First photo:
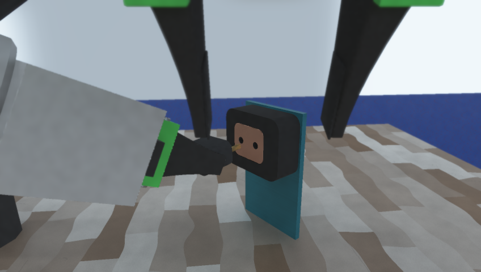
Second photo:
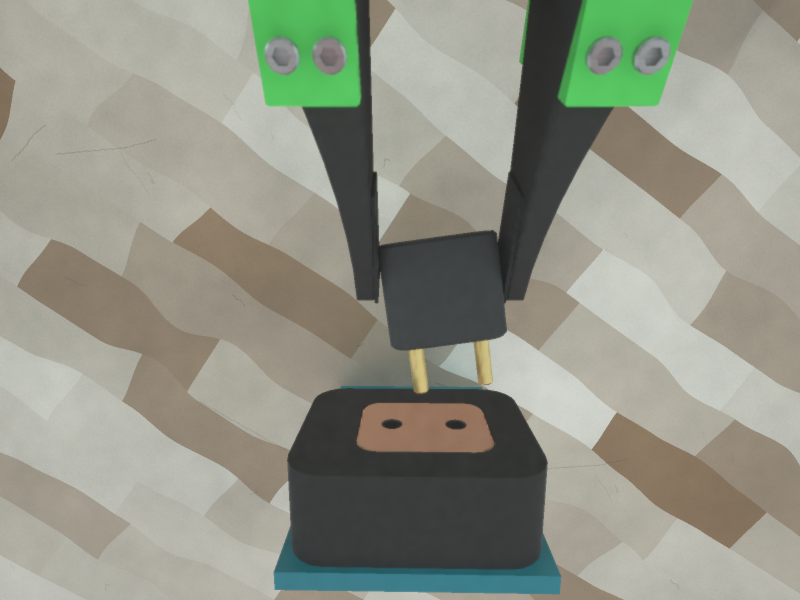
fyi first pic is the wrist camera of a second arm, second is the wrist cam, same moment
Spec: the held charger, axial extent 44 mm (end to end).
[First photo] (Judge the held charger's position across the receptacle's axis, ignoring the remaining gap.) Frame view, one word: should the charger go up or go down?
down
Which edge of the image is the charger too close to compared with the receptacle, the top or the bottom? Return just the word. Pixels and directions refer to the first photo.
top
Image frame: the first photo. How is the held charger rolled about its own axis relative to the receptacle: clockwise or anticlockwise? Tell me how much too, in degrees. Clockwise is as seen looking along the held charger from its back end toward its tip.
1° anticlockwise
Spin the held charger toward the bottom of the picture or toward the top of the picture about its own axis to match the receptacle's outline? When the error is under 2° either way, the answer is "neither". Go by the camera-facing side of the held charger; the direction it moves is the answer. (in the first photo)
neither
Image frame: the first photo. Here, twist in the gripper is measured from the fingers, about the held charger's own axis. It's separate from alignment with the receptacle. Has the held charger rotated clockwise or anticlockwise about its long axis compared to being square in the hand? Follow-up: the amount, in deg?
0°
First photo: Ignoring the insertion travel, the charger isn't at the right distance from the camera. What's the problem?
It's too far from the camera.
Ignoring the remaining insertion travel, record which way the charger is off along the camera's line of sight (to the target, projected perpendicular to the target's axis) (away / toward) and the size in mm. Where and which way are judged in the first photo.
Away, 8.0 mm
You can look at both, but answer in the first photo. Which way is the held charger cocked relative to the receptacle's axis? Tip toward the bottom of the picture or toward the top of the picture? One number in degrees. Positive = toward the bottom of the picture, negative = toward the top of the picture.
-6
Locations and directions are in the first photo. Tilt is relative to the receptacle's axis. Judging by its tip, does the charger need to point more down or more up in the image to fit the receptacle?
down
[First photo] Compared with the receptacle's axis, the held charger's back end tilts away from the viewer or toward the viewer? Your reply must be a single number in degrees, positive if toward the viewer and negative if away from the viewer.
6
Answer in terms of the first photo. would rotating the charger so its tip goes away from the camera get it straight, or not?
no
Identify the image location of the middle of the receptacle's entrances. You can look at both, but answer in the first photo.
(247, 142)
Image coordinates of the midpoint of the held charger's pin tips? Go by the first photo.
(231, 143)
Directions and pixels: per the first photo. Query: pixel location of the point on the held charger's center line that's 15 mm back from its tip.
(219, 149)
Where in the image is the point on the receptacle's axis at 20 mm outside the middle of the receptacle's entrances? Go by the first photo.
(229, 148)
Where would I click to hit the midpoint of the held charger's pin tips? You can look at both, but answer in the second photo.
(453, 387)
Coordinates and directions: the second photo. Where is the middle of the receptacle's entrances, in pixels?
(423, 424)
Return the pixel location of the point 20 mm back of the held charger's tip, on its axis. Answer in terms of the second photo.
(445, 321)
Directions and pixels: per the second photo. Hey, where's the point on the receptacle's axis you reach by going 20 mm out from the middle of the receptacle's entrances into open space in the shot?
(424, 360)
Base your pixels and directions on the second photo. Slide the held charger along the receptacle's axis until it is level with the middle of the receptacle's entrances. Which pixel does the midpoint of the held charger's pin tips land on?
(452, 423)
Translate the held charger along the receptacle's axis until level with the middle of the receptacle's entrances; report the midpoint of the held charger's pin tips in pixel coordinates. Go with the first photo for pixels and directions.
(241, 140)
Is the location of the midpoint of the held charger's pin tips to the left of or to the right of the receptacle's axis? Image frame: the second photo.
Right
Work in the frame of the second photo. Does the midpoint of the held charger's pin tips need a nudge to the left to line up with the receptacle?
Yes
